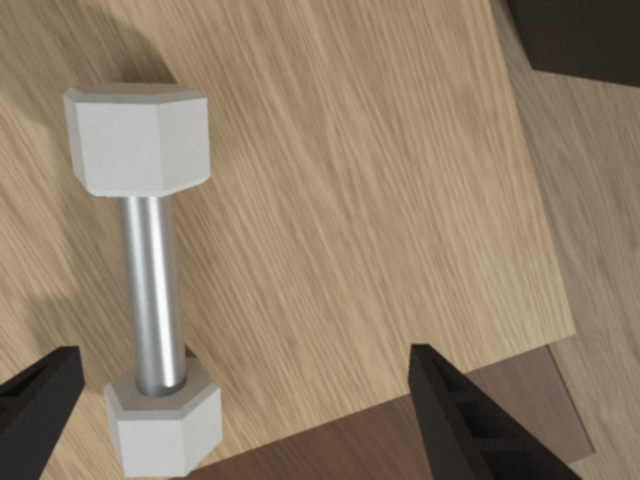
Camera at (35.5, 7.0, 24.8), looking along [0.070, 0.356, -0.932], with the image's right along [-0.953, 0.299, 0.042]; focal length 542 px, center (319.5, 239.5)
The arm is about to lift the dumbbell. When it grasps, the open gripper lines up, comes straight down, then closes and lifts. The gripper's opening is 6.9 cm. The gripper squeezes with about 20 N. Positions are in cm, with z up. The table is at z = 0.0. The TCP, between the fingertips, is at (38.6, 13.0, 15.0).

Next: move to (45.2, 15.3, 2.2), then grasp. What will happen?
It's held firmly, and lifts cleanly.

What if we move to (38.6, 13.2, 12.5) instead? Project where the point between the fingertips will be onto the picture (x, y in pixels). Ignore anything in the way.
(258, 315)

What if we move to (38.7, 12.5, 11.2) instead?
(248, 270)

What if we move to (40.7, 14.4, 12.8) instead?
(196, 379)

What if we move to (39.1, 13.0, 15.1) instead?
(224, 373)
